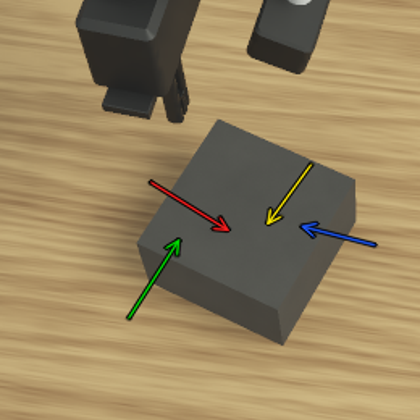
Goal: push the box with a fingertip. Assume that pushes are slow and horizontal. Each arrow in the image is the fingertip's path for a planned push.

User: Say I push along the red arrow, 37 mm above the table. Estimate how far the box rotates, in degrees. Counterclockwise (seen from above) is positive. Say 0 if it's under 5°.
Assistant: 17
